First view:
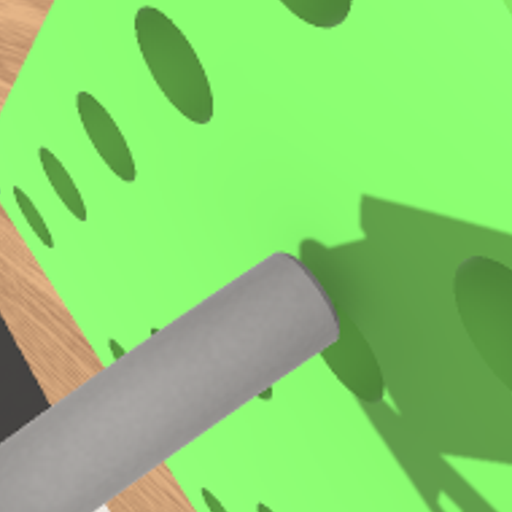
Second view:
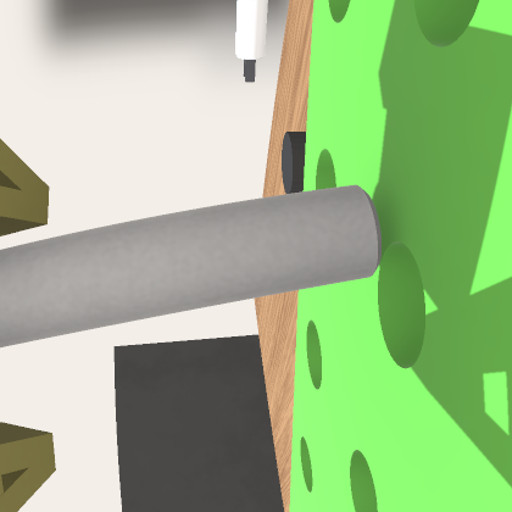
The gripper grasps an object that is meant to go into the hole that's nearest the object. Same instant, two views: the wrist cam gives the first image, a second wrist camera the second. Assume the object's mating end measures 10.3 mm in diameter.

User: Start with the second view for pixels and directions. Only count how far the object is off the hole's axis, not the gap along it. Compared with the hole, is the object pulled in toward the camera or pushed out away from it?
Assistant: Pushed out
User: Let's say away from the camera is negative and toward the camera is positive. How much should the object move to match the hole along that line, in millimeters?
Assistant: +3.4 mm
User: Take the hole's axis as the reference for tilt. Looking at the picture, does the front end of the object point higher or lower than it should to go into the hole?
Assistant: higher
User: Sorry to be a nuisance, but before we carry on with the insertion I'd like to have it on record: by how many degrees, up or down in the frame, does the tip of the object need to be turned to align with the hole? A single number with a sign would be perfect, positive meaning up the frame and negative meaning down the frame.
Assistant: -6.2°
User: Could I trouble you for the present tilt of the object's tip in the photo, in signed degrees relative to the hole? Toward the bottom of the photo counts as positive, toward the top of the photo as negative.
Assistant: -6.2°
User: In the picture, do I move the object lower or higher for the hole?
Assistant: Move it lower in the picture.
